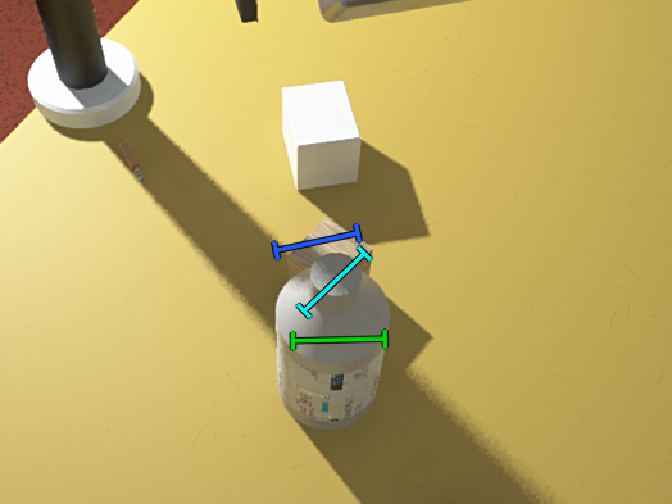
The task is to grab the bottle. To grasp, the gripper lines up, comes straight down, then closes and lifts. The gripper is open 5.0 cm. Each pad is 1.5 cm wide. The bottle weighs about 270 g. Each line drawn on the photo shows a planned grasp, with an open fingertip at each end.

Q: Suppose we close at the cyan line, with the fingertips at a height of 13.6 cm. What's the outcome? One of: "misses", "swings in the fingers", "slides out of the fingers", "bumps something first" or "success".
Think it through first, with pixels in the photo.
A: Open fingertips: [303, 310] and [364, 253]
Way in: clear.
The fingers overlap it by 0.3 cm from their tips.
Width at the pads: 2.7 cm
Once gripped, the pads press on it head-on.
Weight: about 270 g
Center of mass: [330, 344], 0.2 cm horizontally from the middle of where it's gripped
The pads can hold that.
Answer: success
